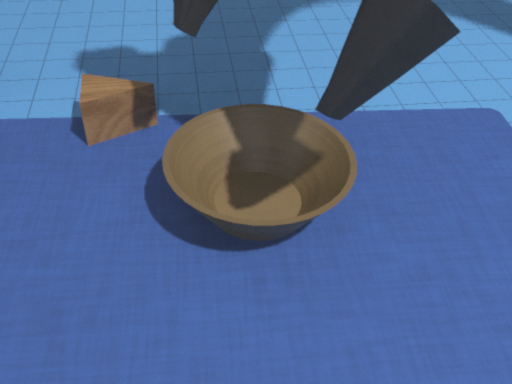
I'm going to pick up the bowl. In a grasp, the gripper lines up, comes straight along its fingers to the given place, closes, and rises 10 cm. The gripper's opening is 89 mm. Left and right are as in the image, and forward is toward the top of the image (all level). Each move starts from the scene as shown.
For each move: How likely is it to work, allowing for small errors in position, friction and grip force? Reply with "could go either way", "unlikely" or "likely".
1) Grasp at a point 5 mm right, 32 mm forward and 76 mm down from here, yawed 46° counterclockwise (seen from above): could go either way
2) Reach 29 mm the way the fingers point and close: unlikely
